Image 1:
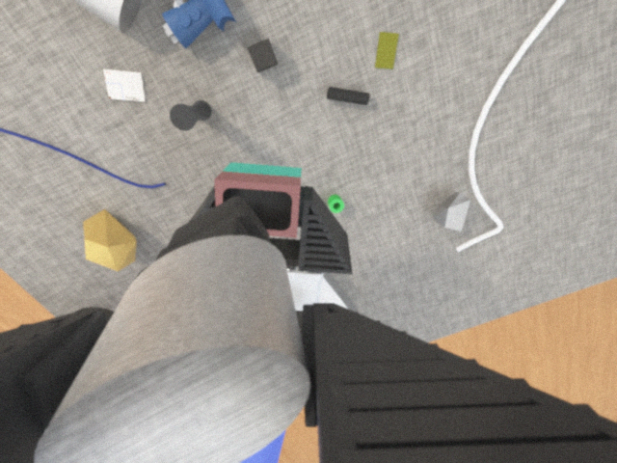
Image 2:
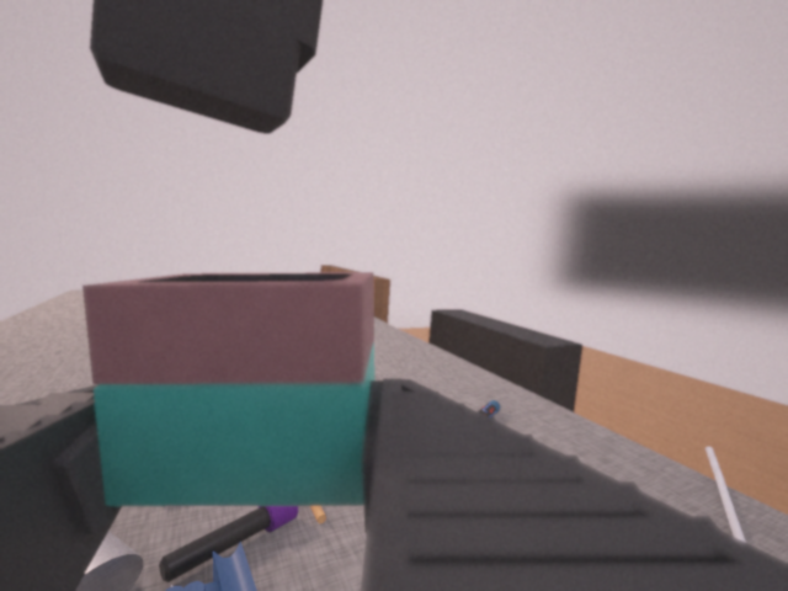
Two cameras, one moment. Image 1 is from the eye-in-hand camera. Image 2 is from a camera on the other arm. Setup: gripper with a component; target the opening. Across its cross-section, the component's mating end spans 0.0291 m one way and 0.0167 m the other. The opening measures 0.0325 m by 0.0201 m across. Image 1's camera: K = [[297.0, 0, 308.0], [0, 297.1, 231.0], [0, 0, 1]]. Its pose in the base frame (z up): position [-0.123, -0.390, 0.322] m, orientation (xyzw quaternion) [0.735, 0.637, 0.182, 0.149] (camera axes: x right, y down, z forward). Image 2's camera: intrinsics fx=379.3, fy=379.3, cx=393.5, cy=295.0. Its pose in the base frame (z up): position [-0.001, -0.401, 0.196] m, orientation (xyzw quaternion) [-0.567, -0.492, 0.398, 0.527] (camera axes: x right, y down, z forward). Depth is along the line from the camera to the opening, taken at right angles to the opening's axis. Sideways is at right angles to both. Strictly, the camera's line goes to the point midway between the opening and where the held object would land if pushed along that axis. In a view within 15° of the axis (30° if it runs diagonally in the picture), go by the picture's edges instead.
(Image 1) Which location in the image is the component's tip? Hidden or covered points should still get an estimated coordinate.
(218,228)

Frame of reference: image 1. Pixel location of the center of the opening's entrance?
(257,210)

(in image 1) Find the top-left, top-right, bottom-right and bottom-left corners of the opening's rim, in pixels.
(222,187), (292,192), (290,231), (224,226)

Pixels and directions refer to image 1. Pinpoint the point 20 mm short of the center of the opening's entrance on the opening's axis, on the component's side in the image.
(250,228)

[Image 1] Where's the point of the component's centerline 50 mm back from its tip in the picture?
(199,322)

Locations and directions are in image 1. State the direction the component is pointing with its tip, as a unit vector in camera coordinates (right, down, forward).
[-0.18, -0.44, 0.88]

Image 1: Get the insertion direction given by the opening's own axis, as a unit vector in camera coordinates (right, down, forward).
[0.00, -0.44, 0.90]

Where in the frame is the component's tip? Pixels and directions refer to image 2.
(198,104)

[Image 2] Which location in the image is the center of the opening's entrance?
(256,277)

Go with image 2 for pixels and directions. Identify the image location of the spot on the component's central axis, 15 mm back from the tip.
(208,13)

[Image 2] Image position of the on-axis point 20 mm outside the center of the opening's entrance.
(250,159)

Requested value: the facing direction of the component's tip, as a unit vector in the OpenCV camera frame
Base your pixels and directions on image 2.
[-0.17, 0.98, 0.11]

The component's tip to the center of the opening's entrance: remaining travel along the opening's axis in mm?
30 mm

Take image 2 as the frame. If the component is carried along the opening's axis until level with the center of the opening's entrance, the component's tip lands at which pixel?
(210,276)

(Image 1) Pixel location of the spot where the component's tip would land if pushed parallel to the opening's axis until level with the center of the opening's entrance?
(235,200)

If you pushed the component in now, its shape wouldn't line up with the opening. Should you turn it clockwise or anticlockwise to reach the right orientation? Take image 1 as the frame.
Turn it clockwise.

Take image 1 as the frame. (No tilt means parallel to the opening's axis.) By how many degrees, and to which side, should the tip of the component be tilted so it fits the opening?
9° to the right

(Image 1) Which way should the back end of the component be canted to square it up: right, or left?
It should be canted left.

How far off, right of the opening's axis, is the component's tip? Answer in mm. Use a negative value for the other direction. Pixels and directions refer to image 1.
-11

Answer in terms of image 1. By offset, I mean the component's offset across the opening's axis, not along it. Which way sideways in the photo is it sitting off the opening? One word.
left

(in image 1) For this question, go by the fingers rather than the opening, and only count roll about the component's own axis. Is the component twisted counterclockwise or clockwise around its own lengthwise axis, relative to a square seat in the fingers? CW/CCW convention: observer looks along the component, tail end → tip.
Counterclockwise
